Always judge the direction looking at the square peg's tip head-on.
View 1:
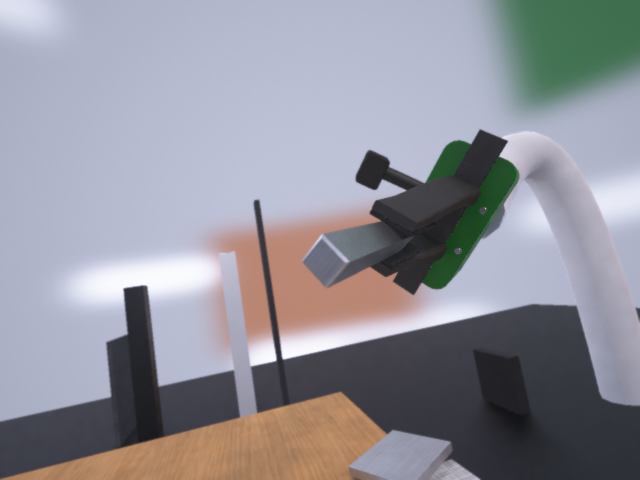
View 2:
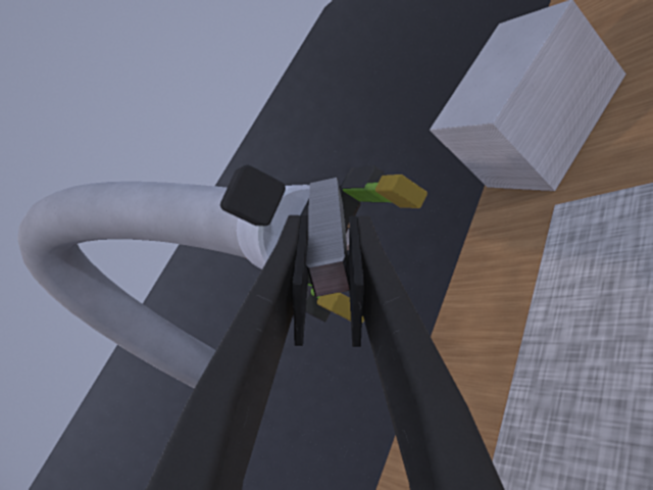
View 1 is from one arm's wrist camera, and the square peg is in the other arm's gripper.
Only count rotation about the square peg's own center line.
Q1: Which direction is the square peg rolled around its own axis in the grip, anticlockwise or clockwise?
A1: Clockwise
